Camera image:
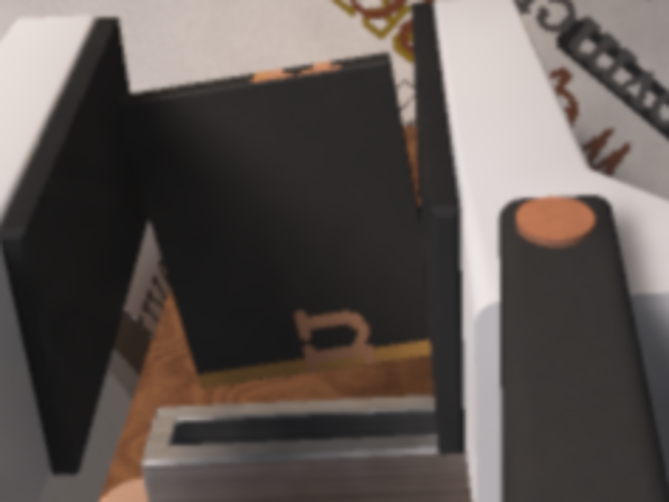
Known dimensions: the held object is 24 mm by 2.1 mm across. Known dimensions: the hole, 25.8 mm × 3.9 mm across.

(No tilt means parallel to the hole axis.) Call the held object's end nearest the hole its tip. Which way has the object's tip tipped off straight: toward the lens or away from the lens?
Away from the lens, by 5°.

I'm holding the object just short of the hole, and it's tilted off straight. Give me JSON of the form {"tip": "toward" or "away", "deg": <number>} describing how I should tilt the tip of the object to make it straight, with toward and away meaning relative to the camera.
{"tip": "toward", "deg": 5}

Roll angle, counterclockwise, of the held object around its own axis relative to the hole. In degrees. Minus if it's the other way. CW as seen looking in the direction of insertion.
1

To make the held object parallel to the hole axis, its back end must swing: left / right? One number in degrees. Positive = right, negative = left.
7

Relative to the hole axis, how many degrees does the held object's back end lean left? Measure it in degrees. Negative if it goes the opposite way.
7

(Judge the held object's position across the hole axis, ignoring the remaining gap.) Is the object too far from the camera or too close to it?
Too far from the camera, by 4.0 mm.

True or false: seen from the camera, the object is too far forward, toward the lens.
False

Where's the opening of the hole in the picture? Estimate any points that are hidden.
(307, 426)

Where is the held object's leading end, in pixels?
(322, 365)

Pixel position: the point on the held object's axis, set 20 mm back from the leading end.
(280, 194)

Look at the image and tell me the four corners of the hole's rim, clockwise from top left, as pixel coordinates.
(176, 419), (441, 407), (443, 433), (169, 444)

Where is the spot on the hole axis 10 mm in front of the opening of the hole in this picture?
(299, 336)

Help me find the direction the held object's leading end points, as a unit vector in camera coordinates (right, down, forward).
[0.16, 0.88, 0.45]

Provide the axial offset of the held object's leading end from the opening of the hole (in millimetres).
4.0

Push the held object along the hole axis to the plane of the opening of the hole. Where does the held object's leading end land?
(325, 399)

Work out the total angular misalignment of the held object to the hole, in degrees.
9
